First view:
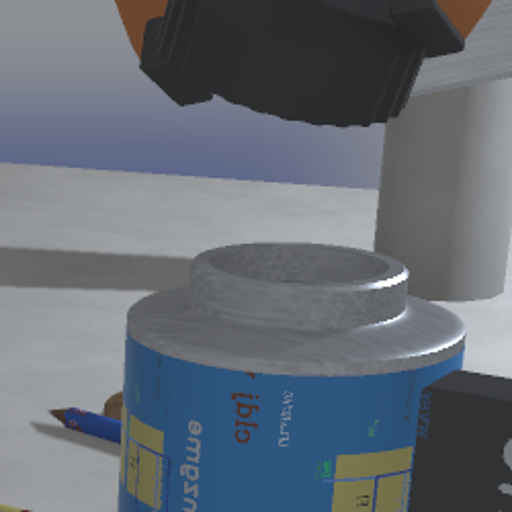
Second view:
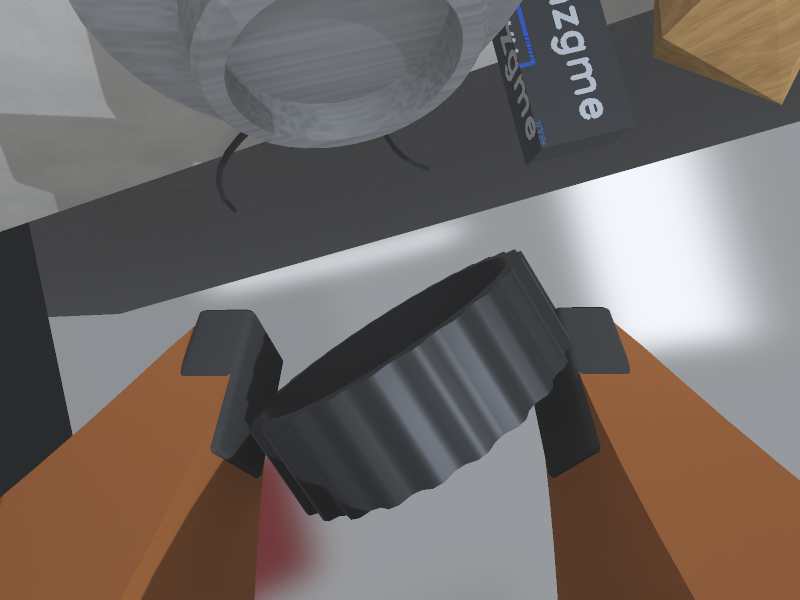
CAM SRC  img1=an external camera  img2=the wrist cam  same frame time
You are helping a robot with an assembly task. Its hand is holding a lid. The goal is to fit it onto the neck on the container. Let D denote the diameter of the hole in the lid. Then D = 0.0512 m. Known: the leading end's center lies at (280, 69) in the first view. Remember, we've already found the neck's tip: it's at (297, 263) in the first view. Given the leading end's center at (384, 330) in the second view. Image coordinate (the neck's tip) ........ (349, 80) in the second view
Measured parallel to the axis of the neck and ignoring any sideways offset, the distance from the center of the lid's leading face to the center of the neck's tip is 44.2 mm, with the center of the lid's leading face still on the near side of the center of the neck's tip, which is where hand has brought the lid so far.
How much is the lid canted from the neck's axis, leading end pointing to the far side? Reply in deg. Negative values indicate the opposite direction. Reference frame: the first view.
14
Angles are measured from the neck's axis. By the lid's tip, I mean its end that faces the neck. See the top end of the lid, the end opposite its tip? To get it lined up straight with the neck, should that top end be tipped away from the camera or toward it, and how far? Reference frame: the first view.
Away from the camera, 14 degrees.
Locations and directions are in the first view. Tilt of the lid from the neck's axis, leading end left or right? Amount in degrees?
14 degrees left
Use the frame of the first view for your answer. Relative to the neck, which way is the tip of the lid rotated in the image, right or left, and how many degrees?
Left, 14 degrees
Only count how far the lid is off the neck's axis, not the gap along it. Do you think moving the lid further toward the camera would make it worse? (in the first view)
Yes
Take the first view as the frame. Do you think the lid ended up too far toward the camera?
Yes
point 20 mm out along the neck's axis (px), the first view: (305, 176)
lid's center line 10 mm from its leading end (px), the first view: (295, 26)
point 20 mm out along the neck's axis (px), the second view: (376, 189)
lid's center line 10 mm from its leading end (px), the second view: (412, 374)
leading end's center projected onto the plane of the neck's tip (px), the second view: (329, 108)
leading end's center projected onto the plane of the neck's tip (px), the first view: (265, 266)
